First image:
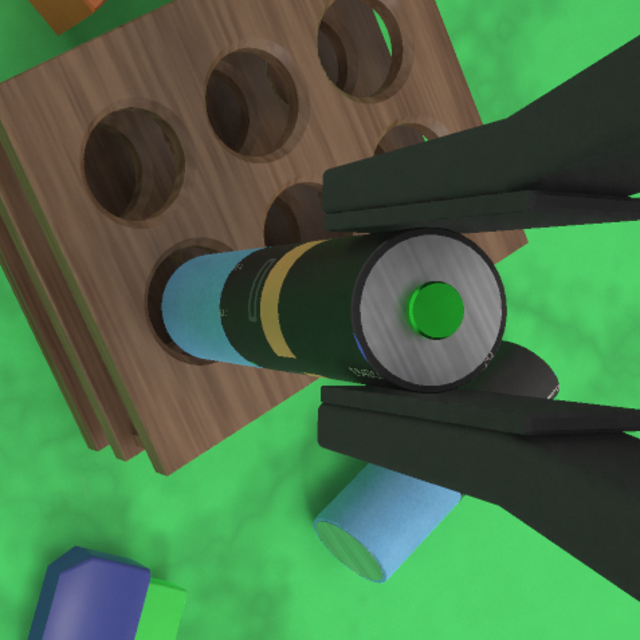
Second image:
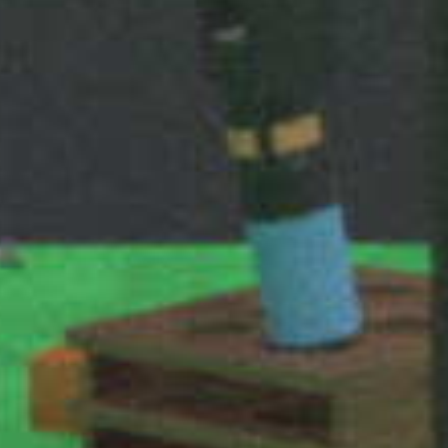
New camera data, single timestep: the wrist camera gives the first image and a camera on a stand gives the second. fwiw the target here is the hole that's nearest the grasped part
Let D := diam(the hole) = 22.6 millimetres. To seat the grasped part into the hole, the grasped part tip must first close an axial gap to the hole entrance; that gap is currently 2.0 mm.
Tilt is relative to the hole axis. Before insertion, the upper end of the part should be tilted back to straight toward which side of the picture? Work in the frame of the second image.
Right
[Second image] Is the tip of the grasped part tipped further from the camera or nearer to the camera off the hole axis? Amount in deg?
4° further
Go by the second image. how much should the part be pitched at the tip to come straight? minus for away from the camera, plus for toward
+4°
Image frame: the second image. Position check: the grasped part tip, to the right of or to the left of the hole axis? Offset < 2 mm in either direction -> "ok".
ok
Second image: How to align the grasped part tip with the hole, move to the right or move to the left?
left
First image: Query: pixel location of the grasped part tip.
[211, 307]
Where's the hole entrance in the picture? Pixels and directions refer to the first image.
[201, 301]
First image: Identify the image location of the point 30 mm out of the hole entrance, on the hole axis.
[299, 302]
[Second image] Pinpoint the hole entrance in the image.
[309, 341]
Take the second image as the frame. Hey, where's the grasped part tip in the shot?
[315, 333]
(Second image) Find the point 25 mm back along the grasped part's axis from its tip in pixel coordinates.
[294, 226]
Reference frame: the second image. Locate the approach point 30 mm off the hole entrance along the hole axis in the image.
[307, 209]
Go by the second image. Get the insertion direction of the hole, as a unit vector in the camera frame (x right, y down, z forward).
[0.02, 0.96, 0.26]
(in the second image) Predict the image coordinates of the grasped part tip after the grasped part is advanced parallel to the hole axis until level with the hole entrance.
[315, 341]
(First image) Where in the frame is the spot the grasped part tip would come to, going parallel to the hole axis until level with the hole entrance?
[206, 306]
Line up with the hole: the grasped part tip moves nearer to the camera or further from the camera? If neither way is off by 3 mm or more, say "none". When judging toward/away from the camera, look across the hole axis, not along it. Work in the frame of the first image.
none
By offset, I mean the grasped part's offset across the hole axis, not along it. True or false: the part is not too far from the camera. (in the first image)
False
